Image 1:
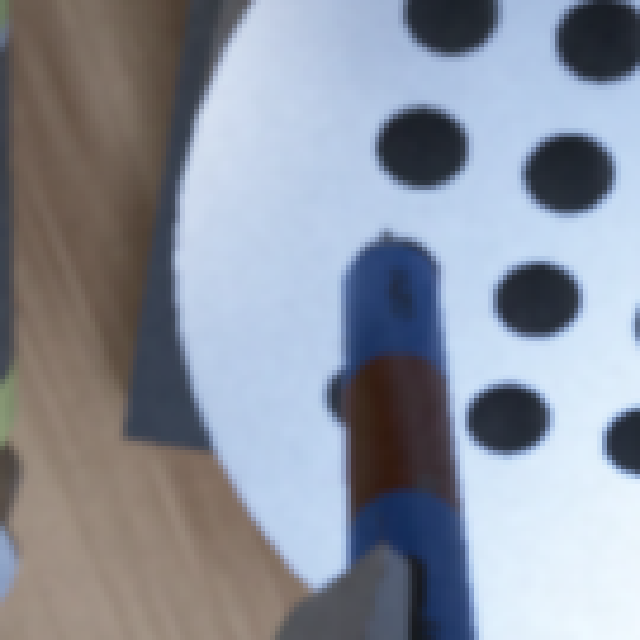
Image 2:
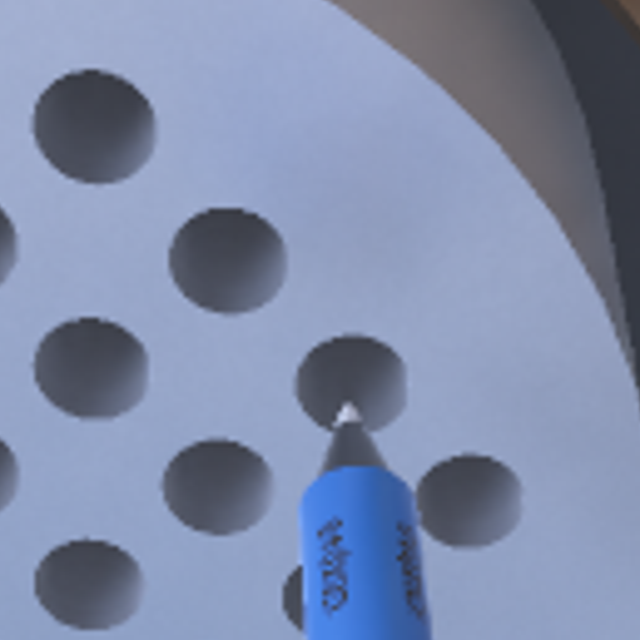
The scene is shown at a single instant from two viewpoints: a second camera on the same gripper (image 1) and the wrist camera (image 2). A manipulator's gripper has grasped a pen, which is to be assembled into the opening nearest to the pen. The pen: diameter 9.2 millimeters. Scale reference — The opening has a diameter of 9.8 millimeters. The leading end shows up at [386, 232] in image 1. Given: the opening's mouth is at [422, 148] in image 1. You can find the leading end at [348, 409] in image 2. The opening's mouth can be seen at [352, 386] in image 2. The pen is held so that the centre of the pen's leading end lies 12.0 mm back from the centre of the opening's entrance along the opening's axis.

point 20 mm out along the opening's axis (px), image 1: [420, 242]
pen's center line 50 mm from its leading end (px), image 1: [402, 478]
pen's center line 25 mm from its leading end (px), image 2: [366, 609]
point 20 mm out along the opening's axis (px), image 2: [355, 511]
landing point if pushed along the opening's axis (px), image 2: [347, 337]
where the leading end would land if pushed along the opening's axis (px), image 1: [389, 176]
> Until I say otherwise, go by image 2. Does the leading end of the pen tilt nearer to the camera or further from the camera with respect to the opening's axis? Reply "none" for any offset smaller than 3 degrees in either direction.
nearer
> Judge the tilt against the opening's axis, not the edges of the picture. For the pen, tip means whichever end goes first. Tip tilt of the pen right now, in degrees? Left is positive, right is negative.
+3°
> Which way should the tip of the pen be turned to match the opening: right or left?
Right
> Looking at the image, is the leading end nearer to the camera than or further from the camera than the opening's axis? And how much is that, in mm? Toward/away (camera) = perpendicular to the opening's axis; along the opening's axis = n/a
nearer, 5 mm
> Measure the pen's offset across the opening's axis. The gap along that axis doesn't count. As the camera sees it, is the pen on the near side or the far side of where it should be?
the near side
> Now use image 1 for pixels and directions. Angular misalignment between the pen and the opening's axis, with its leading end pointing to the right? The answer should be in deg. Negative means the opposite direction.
-3
